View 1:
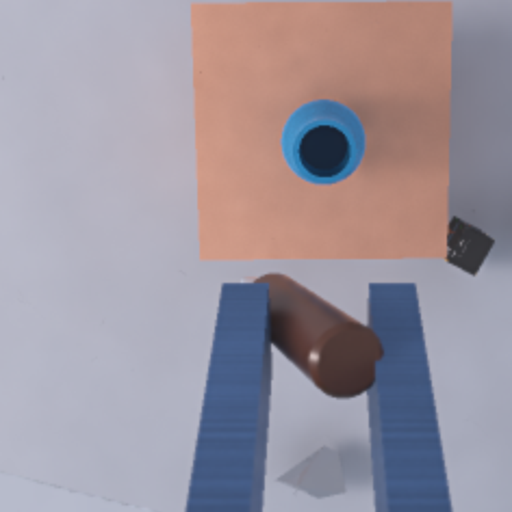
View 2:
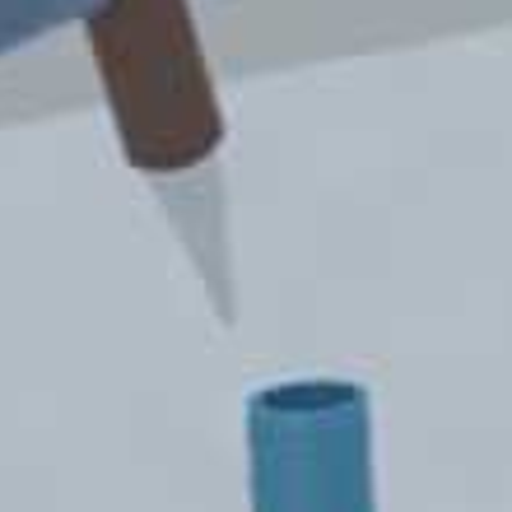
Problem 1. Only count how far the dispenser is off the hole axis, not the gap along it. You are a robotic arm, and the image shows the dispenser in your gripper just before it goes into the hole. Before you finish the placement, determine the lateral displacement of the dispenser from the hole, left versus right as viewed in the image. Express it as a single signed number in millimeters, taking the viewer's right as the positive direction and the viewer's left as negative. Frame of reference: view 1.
-19 mm
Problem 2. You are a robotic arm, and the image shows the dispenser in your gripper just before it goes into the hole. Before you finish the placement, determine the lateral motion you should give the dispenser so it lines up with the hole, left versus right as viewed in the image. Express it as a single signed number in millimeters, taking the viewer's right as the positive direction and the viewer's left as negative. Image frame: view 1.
+19 mm
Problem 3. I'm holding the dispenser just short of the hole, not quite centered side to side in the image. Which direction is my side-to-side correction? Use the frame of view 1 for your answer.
Rightward.
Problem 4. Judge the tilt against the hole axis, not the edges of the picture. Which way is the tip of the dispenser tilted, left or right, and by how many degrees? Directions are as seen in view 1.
Left, 18 degrees
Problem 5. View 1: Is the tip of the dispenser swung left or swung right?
It's swung left.
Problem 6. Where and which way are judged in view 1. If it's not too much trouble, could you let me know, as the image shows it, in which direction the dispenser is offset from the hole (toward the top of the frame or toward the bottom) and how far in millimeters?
Toward the bottom of the frame, 30 mm
